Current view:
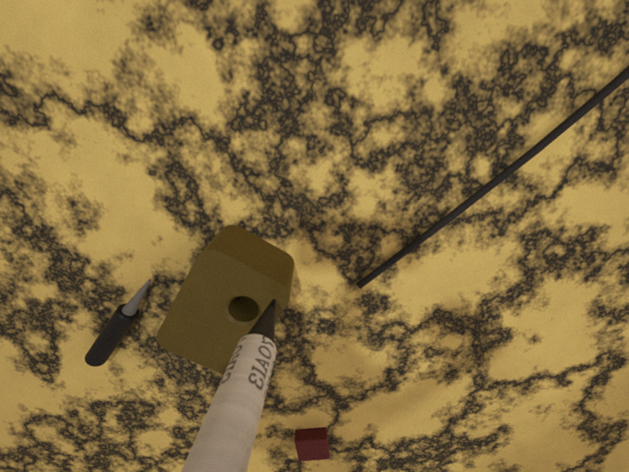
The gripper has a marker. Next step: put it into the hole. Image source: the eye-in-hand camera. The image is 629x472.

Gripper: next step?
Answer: Swing the marker's rear end 3° right, pivoting on its leading end. Shift the marker 14 mm left and 14 mm away from the camera. Then guide it straight in.
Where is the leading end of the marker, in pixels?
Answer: (274, 300)
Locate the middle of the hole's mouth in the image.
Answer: (242, 311)
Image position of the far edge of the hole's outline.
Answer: (239, 323)
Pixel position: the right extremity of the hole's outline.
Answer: (257, 315)
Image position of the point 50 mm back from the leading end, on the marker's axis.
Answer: (247, 377)
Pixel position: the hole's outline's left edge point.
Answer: (227, 307)
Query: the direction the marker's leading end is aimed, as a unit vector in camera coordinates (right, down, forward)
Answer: [0.07, -0.37, 0.93]
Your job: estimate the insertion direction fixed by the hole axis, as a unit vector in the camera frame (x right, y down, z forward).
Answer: [0.00, -0.36, 0.93]
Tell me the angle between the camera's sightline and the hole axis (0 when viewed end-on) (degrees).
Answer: 39°
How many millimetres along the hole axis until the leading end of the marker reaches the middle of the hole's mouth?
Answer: 2 mm
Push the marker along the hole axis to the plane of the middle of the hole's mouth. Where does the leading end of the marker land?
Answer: (274, 298)
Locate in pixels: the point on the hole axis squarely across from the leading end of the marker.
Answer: (241, 313)
